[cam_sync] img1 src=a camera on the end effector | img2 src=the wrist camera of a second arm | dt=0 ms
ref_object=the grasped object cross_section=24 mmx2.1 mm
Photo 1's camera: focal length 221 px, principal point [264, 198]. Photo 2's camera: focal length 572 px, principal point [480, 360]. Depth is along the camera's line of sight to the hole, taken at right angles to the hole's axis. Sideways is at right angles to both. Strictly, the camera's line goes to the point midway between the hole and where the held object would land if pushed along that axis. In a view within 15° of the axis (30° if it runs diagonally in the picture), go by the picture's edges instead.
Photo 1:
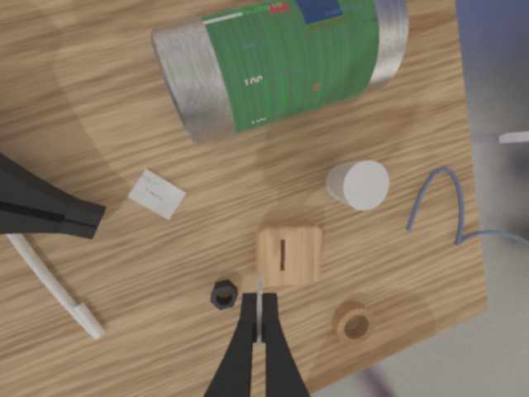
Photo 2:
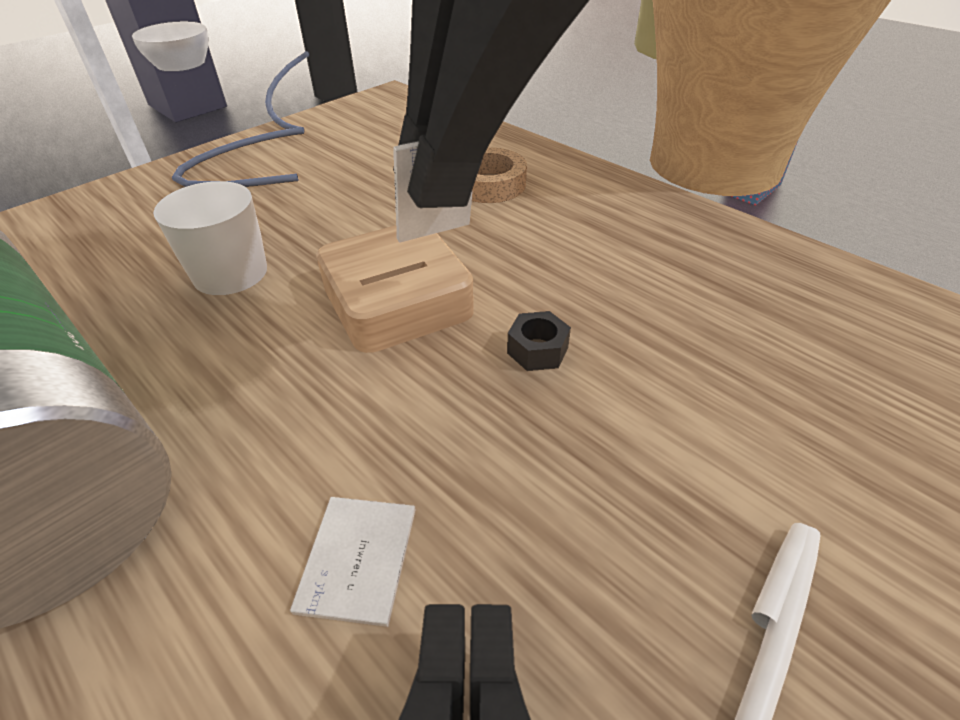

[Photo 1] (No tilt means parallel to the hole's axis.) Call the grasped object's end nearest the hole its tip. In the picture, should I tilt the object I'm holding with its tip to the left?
Yes

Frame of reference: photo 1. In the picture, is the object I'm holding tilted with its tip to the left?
No

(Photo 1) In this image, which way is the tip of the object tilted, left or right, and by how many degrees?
Right, 10 degrees

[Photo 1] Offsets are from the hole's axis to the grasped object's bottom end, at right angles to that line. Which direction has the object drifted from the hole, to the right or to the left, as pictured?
It has drifted to the left.

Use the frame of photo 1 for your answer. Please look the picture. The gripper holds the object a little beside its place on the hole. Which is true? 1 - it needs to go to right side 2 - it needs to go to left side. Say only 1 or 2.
1
